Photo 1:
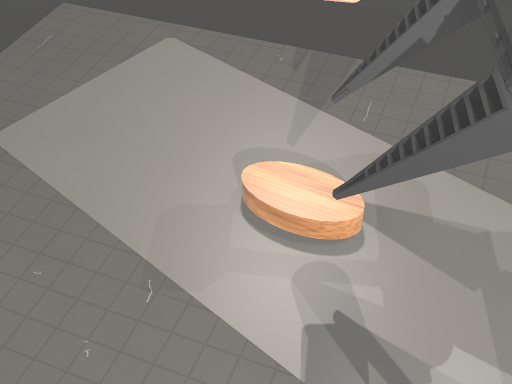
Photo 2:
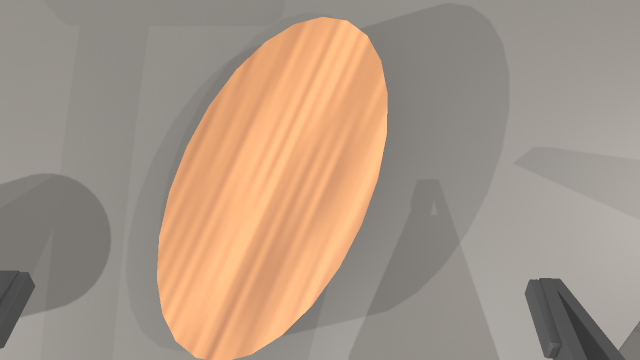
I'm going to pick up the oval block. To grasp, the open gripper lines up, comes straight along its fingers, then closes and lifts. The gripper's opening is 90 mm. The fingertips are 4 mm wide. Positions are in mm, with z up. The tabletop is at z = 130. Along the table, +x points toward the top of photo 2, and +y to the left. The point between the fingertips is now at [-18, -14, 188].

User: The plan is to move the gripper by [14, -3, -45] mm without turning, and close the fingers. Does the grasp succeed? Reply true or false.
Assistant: true
